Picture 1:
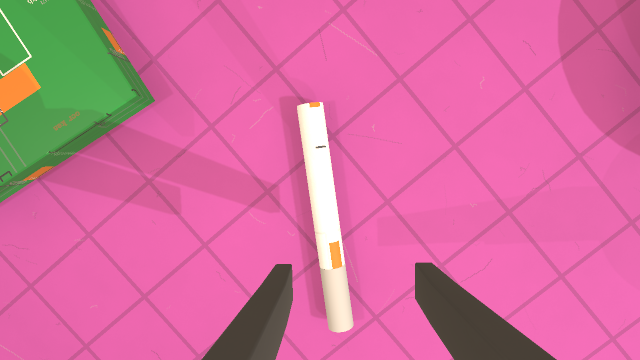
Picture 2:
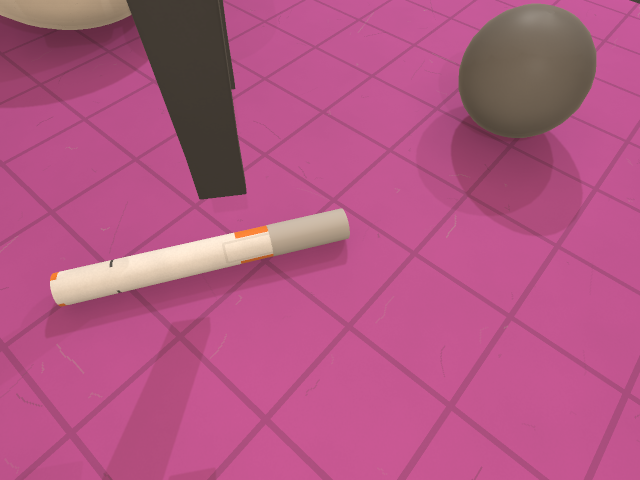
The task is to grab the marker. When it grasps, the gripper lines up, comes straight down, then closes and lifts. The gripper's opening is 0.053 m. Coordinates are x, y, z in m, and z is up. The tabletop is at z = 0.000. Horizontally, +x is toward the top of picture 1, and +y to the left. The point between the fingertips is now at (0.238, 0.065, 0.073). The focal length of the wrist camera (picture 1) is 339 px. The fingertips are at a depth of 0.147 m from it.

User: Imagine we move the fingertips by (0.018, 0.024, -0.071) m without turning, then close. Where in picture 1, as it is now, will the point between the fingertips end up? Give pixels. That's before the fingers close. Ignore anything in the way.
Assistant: (308, 212)

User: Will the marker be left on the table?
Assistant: No.

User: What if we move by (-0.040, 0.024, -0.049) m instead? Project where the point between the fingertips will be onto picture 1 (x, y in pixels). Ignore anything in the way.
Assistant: (305, 315)
